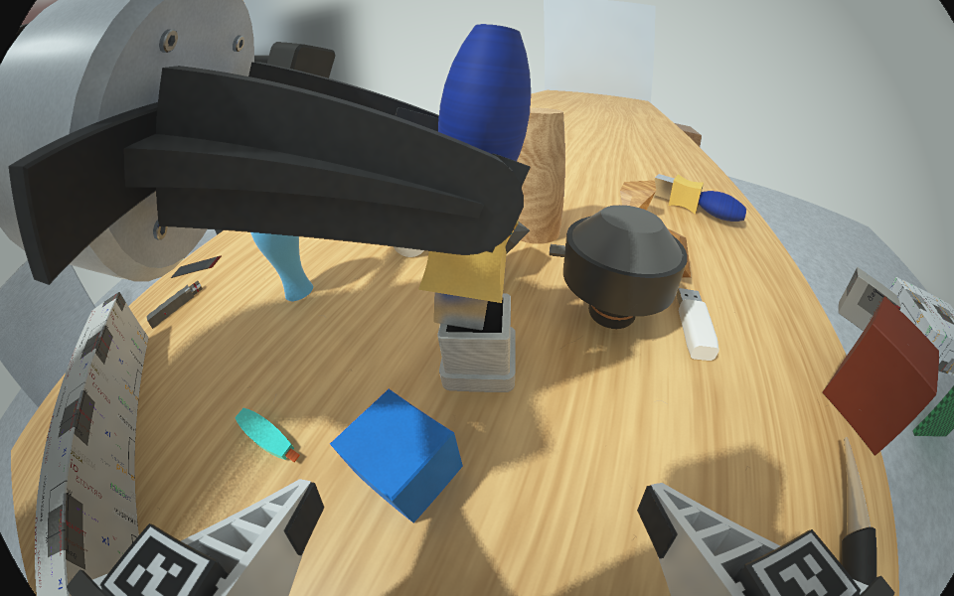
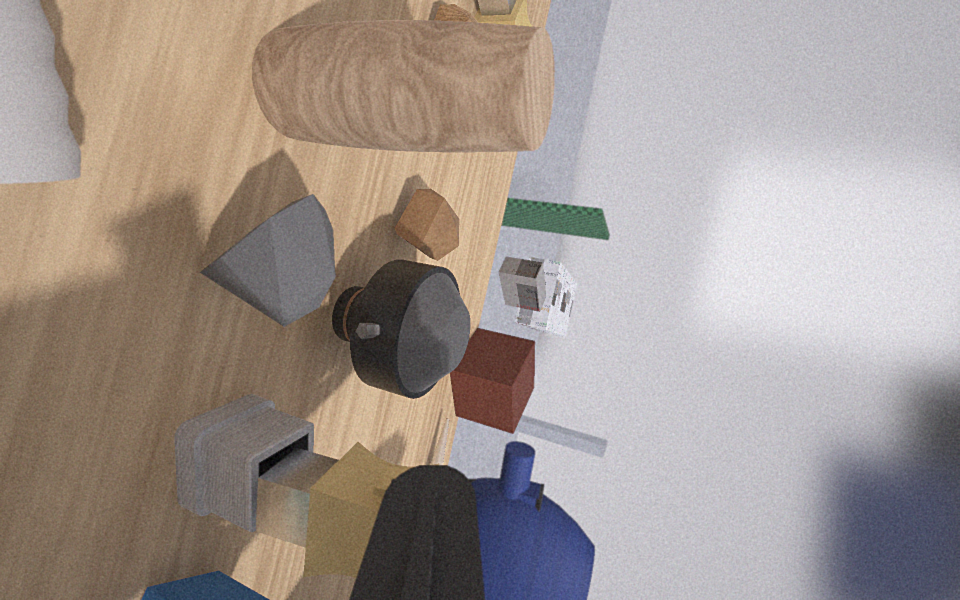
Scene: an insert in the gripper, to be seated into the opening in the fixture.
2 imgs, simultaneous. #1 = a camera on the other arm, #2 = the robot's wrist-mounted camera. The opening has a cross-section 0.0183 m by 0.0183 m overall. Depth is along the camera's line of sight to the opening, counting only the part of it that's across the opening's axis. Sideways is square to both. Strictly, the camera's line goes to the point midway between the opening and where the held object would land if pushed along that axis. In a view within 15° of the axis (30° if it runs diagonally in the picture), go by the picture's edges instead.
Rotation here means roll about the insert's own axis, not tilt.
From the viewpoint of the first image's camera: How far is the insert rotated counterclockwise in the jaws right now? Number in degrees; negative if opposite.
-17
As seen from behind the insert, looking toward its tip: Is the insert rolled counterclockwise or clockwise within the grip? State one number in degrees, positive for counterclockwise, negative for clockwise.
-17
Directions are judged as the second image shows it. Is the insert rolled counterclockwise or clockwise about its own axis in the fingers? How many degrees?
17° clockwise
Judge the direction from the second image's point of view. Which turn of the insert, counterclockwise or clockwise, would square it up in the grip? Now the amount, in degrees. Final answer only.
17° counterclockwise
